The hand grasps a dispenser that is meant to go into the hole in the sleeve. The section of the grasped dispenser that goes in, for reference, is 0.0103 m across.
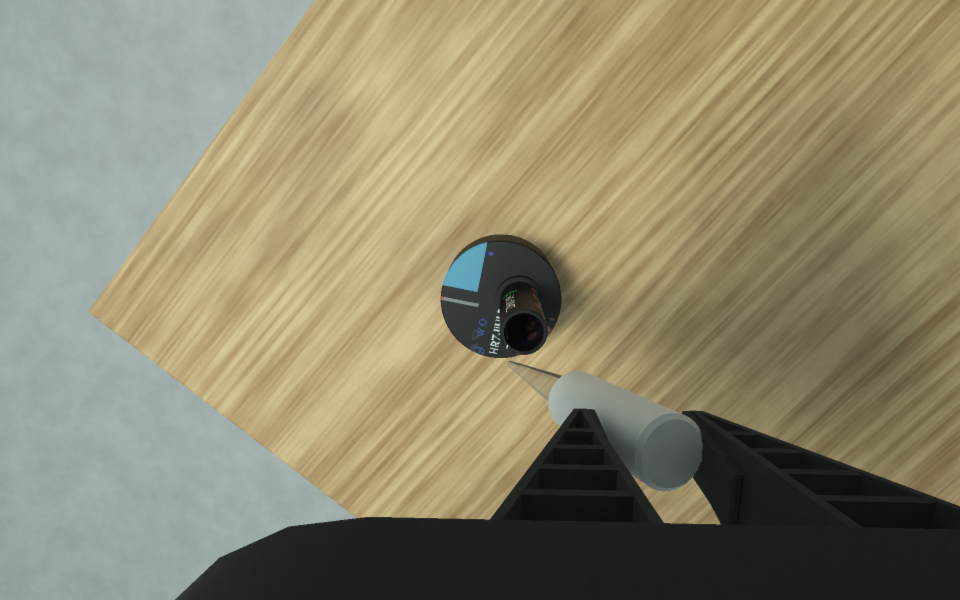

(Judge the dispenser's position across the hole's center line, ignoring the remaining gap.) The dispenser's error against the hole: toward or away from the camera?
Away
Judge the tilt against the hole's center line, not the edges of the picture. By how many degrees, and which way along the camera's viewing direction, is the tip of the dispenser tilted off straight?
5.7° away from the camera
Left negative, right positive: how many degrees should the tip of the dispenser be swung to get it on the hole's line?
19.5°
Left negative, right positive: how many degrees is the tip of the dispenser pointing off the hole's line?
-19.5°
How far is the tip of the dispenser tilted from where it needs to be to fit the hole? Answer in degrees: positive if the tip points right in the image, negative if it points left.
-19.5°
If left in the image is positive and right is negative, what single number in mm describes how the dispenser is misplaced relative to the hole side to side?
+5.8 mm
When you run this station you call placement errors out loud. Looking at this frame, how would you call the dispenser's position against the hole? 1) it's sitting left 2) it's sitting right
1
